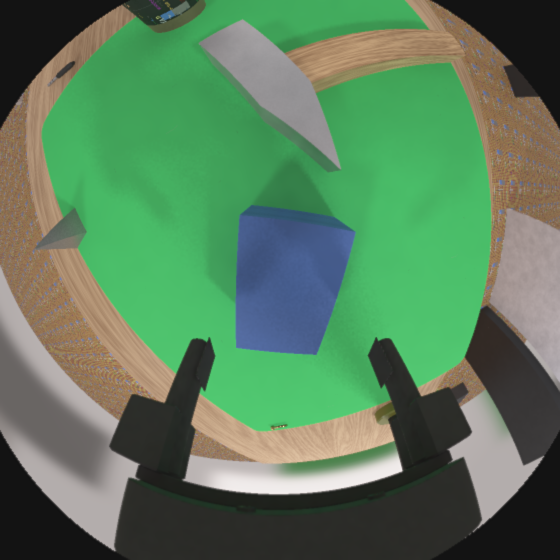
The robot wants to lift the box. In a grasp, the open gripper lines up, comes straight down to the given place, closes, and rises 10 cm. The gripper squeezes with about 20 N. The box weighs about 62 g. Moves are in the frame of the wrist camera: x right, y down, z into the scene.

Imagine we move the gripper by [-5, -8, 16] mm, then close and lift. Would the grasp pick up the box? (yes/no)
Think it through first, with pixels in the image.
Open fingertips: [213, 325] and [355, 326]
Their height above the table: 52 mm
Way in: clear.
Between the pads: nothing. They close 8 mm short of it.
Answer: no

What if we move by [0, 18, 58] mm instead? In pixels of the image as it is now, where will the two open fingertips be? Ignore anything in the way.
[236, 344] and [340, 344]

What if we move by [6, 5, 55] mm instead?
[242, 330] and [349, 330]

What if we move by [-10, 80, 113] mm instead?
[240, 378] and [315, 378]

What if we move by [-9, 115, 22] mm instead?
[227, 453] and [329, 454]
